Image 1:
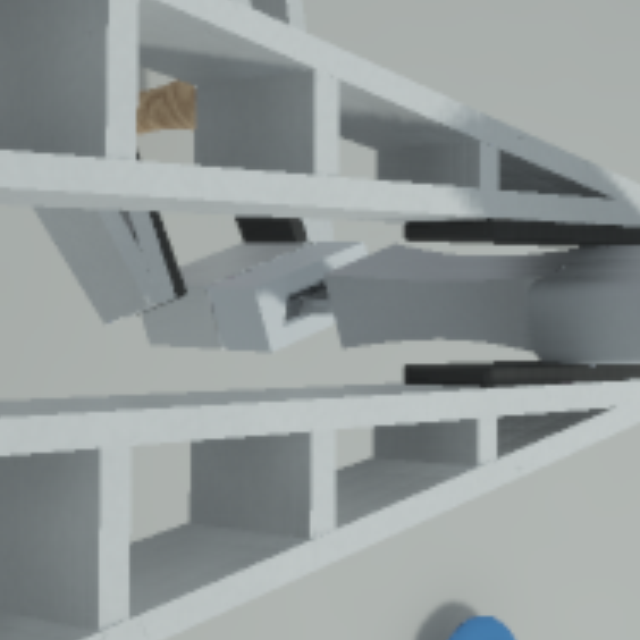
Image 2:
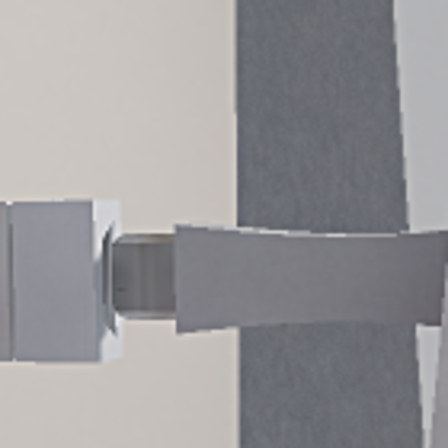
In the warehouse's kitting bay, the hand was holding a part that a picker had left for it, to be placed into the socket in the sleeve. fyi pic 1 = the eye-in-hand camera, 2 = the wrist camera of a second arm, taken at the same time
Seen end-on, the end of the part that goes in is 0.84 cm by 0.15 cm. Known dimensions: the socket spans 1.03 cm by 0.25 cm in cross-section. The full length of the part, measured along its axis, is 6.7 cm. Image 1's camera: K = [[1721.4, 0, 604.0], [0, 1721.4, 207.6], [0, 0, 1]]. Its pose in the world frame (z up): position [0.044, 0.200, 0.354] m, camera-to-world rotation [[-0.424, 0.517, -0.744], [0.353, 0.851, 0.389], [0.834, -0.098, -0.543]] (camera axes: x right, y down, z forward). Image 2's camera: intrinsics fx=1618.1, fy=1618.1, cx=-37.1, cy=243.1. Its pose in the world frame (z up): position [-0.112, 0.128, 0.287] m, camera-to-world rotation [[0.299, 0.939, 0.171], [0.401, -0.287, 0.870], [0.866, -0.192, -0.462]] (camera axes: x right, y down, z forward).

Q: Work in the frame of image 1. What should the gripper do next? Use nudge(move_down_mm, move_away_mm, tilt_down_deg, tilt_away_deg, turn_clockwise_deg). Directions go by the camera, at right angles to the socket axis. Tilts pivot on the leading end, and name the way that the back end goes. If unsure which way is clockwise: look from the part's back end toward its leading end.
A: nudge(0.1, -0.3, 0, 0, 0)
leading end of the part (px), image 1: (324, 294)
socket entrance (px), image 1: (319, 295)
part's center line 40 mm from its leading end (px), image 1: (591, 299)
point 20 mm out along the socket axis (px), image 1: (442, 298)
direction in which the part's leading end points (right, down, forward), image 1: [-0.73, 0.02, 0.68]
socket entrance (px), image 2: (108, 279)
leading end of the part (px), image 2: (114, 276)
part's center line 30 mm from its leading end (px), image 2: (430, 277)
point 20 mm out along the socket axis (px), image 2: (312, 279)
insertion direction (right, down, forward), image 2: [-0.90, 0.01, 0.44]
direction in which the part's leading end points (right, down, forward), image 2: [-0.90, 0.01, 0.44]
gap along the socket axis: 1 mm
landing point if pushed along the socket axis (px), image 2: (108, 277)
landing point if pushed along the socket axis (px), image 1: (321, 294)
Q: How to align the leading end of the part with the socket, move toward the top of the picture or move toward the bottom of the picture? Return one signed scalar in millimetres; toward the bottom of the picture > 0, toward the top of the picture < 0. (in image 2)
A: 0
